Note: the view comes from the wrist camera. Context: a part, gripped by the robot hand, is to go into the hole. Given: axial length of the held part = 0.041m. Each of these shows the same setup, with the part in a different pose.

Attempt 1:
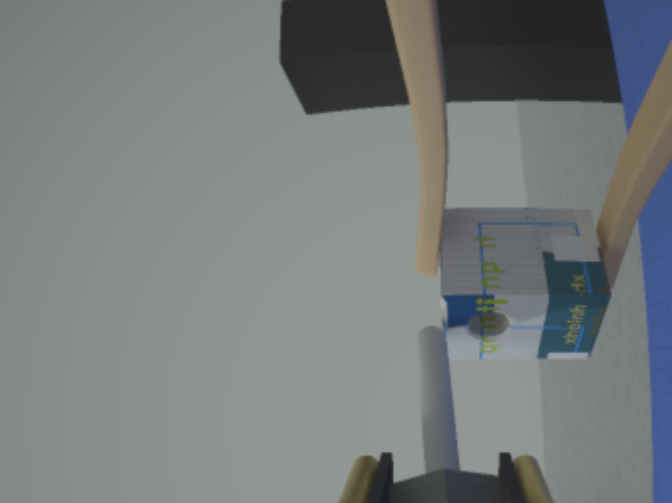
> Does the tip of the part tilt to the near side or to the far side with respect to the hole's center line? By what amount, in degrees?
0°

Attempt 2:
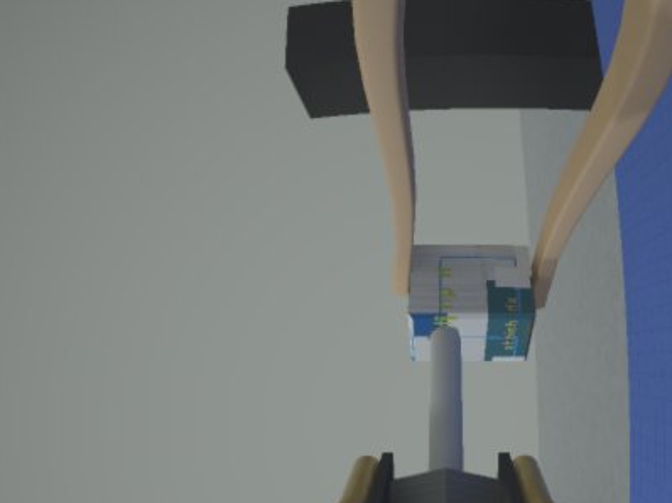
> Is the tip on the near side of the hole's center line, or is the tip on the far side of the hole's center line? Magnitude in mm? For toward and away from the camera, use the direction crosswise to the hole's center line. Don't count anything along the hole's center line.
32 mm to the near side
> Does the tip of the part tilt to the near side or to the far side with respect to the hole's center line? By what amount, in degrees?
0°

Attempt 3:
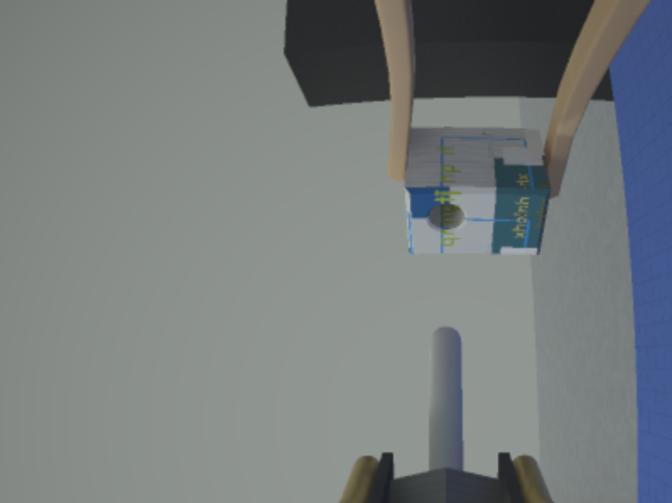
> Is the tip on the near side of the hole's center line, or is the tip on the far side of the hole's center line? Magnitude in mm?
0 mm
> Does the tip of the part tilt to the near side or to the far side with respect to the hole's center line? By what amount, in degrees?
0°

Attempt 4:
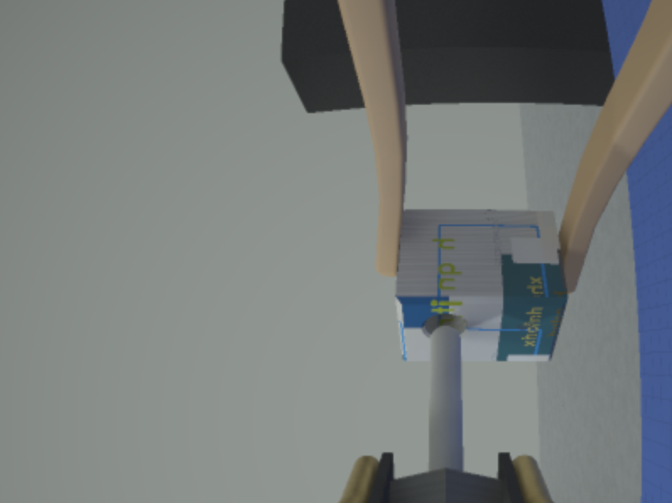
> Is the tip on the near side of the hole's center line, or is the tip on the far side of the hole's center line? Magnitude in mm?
0 mm
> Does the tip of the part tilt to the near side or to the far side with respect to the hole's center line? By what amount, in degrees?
0°

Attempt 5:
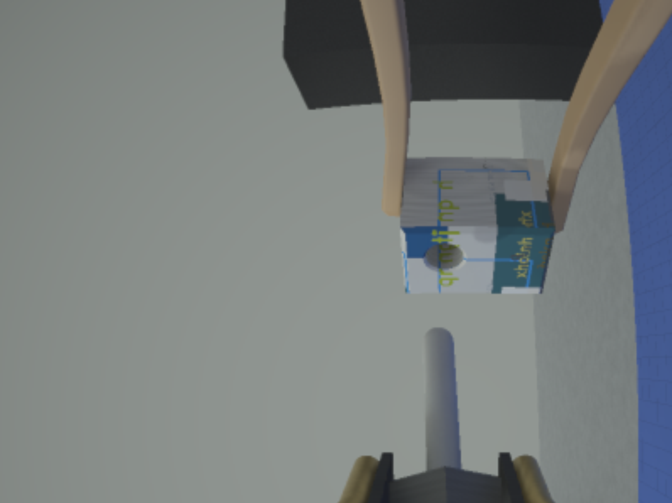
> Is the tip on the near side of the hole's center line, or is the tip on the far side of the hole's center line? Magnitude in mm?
0 mm
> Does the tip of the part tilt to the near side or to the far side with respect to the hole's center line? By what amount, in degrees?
1° to the far side

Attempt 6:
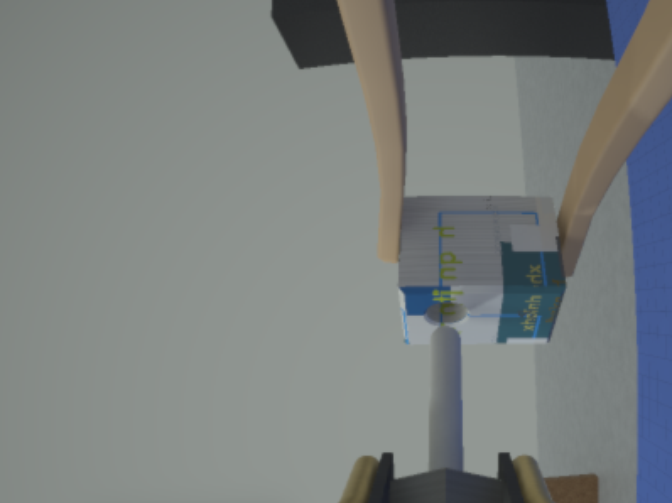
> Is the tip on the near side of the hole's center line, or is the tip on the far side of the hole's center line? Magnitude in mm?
1 mm to the near side
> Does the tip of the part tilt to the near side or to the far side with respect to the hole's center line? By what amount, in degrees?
5° to the far side

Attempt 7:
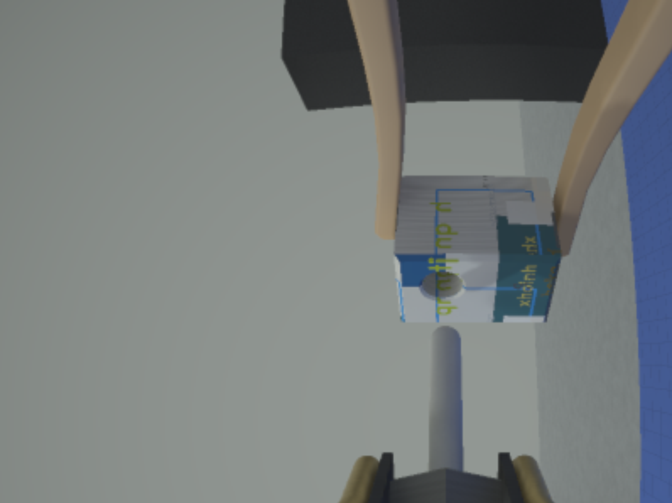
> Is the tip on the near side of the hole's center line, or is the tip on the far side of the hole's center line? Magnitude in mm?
2 mm to the far side
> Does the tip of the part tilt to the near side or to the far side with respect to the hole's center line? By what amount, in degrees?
0°

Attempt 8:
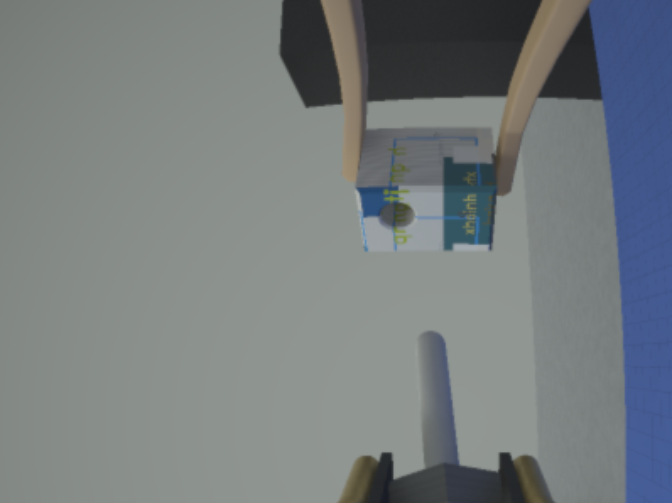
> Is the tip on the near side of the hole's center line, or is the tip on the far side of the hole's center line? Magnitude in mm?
1 mm to the near side
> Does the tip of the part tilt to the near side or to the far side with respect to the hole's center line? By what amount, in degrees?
4° to the far side
